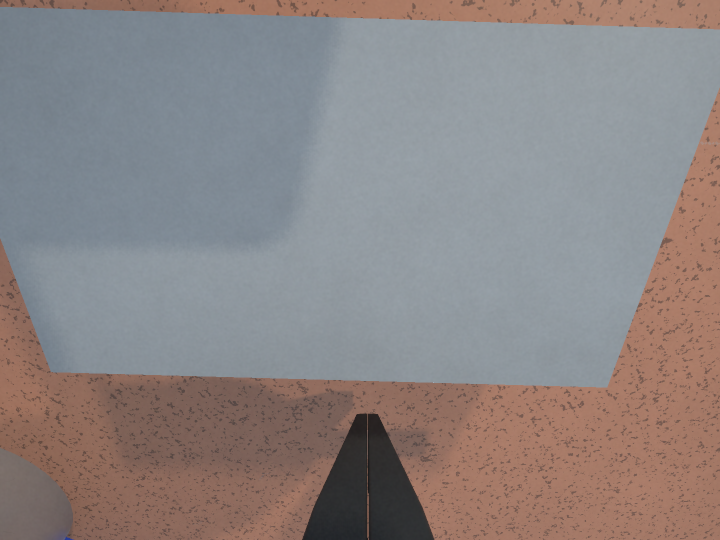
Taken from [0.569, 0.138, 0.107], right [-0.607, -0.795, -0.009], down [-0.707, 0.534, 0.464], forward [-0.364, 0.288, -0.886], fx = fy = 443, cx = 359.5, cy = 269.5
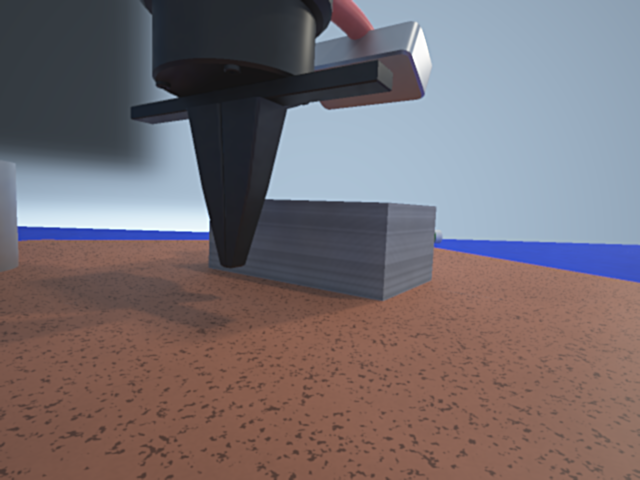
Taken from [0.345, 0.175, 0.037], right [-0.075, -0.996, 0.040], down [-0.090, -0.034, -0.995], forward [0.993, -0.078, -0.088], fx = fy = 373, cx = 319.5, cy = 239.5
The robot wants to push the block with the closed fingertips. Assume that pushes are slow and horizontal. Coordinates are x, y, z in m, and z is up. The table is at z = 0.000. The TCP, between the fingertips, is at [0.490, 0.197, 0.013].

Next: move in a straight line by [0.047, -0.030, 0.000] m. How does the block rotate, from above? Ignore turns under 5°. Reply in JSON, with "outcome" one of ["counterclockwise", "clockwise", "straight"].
{"outcome": "straight"}

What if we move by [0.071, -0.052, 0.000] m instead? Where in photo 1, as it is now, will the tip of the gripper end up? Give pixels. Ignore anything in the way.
[364, 100]

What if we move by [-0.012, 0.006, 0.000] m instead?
[374, 451]
